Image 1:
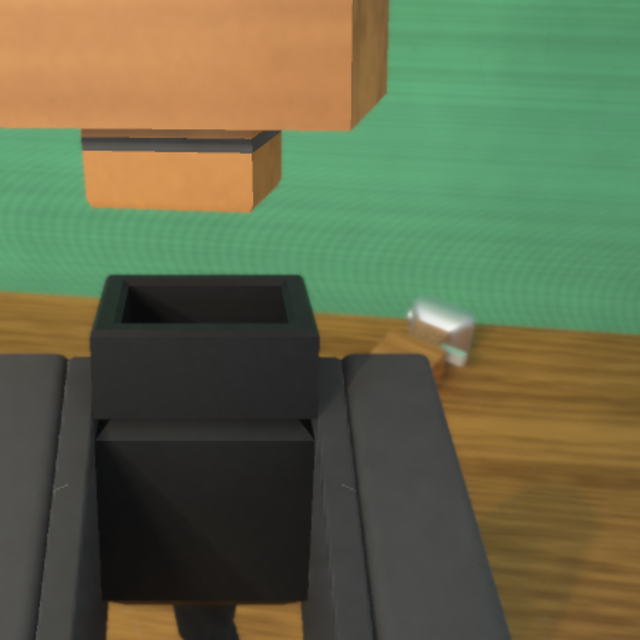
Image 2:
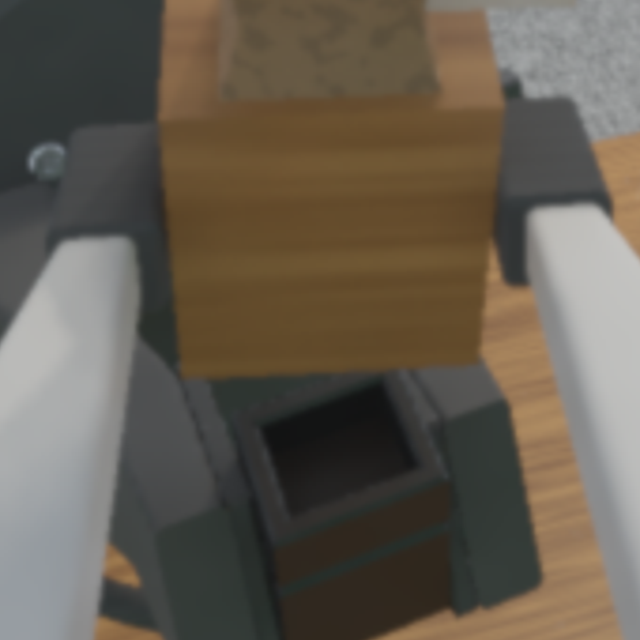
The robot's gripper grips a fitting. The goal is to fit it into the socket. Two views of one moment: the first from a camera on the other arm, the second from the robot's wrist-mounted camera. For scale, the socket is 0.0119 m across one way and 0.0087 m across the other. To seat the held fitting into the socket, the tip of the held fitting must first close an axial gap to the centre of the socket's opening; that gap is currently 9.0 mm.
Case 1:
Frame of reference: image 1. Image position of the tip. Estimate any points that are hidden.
[187, 196]
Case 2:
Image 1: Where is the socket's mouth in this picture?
[204, 300]
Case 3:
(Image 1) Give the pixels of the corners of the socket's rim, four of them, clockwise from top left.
[128, 280], [280, 280], [289, 321], [119, 321]
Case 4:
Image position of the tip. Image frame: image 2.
[326, 331]
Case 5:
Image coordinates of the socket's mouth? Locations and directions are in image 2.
[337, 444]
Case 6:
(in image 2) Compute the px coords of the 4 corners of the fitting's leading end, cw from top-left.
[265, 295], [383, 290], [390, 367], [267, 373]
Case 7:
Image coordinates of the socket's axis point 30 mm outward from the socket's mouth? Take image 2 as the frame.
[321, 222]
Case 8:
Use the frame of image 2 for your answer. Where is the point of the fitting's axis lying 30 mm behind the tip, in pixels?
[327, 93]
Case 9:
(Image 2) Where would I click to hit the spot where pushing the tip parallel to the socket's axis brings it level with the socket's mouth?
[331, 391]
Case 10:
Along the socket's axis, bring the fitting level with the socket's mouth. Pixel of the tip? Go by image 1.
[188, 323]
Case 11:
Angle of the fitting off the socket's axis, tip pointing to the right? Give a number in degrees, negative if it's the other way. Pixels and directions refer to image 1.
+2
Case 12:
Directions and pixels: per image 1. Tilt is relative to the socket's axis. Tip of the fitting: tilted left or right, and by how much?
Right by 2°
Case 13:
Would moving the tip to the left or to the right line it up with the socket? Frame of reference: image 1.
Right
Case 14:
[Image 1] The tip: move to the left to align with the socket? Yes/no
No
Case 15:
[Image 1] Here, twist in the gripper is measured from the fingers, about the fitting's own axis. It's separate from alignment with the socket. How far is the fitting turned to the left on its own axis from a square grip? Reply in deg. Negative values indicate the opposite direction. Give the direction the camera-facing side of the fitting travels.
0
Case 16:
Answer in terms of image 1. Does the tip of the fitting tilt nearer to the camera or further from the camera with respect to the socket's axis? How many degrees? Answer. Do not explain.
Nearer, 1 deg
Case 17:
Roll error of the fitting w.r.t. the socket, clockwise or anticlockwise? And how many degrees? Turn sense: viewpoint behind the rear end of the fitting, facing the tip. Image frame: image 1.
Clockwise, 17 deg
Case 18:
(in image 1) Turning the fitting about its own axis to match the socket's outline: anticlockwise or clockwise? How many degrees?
Anticlockwise, 17 deg
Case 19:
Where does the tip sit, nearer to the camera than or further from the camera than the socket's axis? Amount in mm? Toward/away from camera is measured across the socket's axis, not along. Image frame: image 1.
Nearer, 5 mm
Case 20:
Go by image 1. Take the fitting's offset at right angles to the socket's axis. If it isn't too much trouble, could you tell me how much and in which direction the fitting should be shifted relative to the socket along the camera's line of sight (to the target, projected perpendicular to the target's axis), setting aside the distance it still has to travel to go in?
5 mm away from the camera
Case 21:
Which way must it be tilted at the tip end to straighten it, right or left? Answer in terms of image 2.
right
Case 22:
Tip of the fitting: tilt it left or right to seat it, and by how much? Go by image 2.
Right by 3°
